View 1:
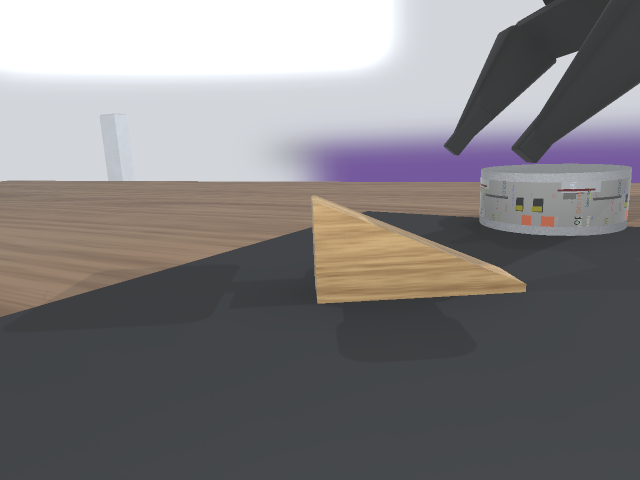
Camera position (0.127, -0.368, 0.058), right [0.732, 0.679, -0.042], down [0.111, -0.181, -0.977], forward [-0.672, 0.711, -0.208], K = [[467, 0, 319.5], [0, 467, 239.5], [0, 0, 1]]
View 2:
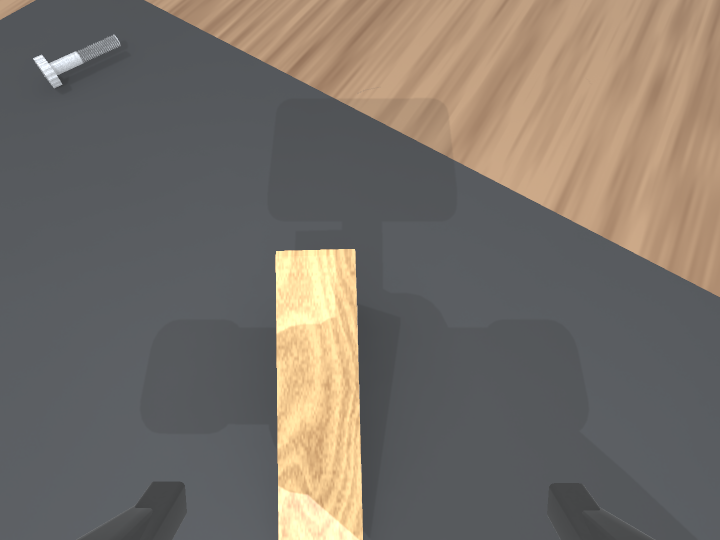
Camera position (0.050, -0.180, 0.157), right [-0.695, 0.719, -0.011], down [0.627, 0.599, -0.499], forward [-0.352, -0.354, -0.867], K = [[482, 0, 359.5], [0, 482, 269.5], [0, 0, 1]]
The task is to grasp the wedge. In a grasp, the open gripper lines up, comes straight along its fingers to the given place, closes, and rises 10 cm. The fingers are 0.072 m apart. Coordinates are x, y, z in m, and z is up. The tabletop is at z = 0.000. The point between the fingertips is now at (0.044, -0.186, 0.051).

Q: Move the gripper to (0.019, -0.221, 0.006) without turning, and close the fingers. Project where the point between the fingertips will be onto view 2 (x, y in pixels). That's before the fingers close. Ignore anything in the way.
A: (342, 366)

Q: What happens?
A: It's held firmly, and lifts cleanly.

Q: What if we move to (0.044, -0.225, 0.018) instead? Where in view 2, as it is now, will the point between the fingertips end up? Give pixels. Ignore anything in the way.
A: (267, 403)

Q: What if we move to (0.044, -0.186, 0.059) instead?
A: (366, 494)

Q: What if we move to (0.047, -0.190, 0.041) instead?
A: (346, 498)

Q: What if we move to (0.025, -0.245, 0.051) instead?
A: (251, 264)
